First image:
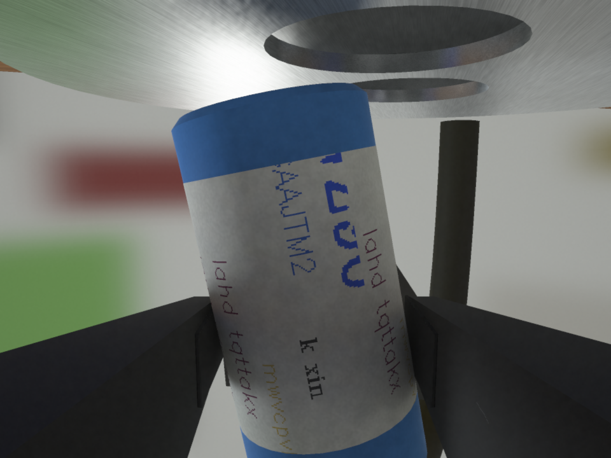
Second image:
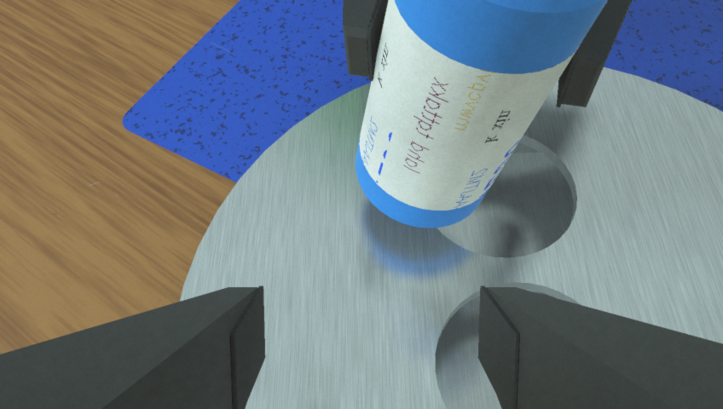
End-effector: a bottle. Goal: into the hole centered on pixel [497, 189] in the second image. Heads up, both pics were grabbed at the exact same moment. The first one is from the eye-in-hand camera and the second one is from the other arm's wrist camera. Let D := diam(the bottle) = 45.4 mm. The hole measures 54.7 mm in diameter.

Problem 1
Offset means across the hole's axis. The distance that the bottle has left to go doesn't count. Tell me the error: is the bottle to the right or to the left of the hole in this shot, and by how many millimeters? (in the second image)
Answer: To the left, 27.1 millimeters

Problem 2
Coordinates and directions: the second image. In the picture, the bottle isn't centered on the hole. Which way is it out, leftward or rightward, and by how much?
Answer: Leftward, 27.1 mm

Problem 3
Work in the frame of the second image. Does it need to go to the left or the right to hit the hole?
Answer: right

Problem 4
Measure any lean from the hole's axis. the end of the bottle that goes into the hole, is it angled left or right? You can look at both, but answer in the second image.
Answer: left
